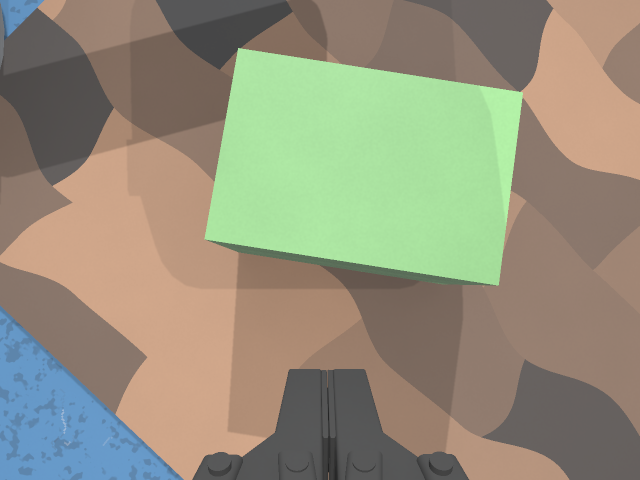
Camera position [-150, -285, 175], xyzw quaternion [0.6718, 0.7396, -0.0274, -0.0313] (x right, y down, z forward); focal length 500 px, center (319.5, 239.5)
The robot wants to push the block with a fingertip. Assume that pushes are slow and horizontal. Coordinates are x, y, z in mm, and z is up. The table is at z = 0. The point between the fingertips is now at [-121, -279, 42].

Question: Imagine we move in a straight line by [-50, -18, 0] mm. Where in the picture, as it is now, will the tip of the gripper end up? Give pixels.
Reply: [277, 200]

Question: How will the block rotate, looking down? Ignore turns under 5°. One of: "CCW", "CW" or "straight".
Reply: CW

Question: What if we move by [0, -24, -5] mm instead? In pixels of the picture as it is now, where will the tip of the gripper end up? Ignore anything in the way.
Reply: [237, 382]

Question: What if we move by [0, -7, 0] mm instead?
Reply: [301, 391]

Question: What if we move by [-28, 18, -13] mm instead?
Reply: [396, 292]

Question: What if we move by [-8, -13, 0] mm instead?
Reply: [281, 359]

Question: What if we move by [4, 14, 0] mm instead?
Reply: [380, 417]

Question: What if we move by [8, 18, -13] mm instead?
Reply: [385, 418]
